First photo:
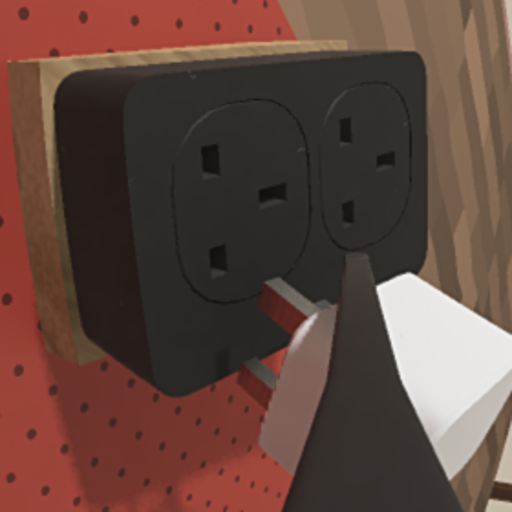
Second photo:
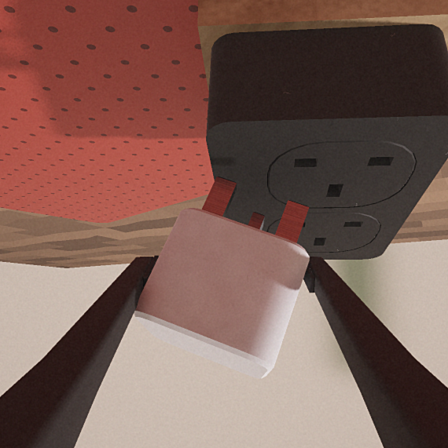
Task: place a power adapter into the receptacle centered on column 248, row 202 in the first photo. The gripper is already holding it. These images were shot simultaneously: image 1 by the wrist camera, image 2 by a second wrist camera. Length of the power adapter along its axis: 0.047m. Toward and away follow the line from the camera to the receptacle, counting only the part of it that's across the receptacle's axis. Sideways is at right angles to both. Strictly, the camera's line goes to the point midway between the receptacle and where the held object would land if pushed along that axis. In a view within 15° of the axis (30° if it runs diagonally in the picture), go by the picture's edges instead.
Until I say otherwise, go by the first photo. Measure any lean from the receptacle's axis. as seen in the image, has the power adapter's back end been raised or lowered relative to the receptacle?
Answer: it's been lowered.
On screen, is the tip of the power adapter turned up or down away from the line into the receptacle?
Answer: up
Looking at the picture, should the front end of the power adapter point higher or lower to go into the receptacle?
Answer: lower
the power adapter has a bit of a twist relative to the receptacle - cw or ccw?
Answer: cw
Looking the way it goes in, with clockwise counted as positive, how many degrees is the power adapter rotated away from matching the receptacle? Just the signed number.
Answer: +4
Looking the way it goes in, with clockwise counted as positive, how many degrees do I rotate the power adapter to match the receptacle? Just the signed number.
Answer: -4
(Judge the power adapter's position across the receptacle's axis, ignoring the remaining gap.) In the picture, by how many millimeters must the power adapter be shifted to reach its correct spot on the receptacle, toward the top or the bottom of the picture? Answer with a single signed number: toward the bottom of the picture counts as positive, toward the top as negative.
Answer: -21.7 mm
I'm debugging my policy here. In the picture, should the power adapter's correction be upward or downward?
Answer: Upward
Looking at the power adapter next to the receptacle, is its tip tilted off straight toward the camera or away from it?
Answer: Its tip is tilted off toward the camera.
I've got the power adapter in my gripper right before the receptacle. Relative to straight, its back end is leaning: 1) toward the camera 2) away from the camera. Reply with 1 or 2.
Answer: 2
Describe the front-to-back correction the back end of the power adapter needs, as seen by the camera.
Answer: Leaning toward the camera
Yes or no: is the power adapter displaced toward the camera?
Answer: No
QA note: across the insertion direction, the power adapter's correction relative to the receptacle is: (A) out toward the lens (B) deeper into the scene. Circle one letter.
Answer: A
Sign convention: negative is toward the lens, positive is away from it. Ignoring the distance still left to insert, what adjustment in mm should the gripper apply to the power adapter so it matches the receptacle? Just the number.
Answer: -12.1
